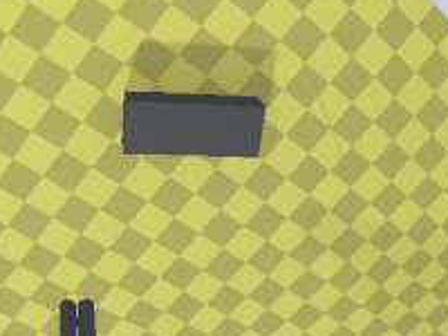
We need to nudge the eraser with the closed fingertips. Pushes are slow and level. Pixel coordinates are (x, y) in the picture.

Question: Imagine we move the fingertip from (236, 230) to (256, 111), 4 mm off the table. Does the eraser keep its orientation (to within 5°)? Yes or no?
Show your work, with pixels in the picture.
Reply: In the picture, it goes mostly up.
The center of mass is at (192, 124).
The push's line passes right of the center of mass.
Pushing up, right of the center of mass, turns it counterclockwise.
Answer: No
